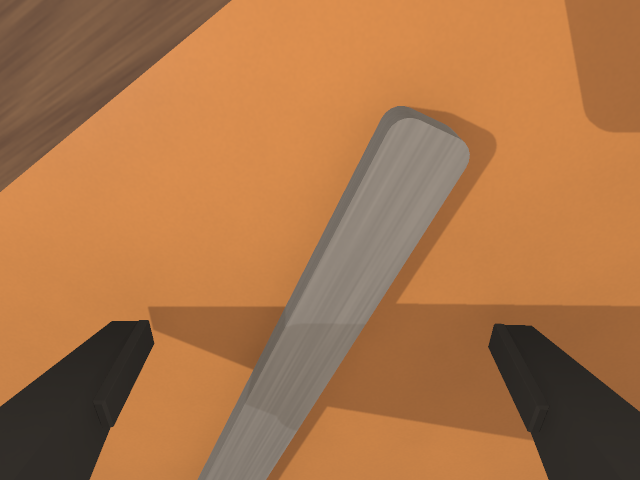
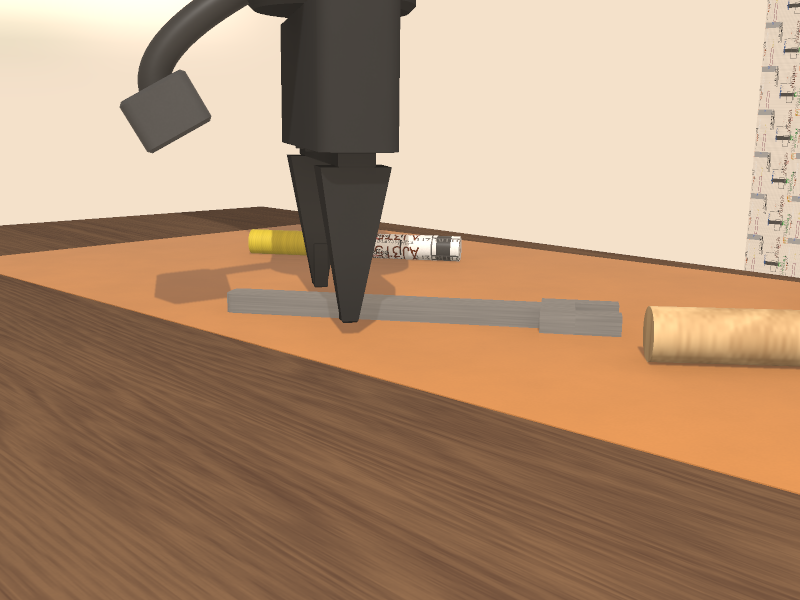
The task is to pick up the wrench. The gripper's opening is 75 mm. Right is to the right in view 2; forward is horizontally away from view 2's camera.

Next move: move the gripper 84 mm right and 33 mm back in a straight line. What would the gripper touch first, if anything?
Nothing
